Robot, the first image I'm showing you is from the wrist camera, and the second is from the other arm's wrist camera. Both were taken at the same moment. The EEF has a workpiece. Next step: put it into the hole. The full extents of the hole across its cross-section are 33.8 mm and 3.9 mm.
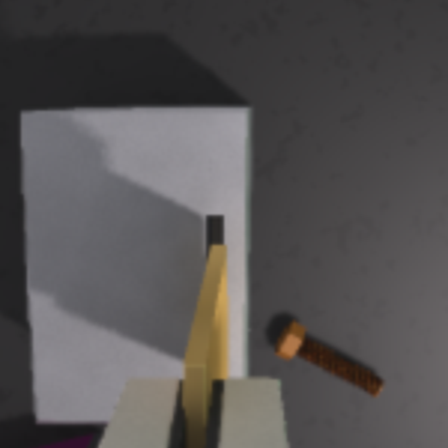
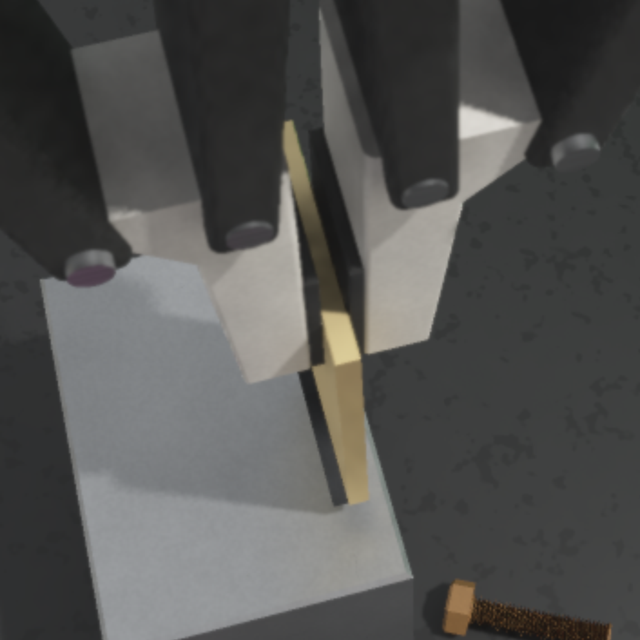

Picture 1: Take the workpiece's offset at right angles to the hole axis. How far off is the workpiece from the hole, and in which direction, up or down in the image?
4.0 mm down
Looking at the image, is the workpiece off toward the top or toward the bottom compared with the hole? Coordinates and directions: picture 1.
It's off toward the bottom of the image.
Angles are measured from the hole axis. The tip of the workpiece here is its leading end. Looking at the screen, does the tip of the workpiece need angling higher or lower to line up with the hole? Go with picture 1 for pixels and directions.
Lower
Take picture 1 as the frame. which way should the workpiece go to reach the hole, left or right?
left
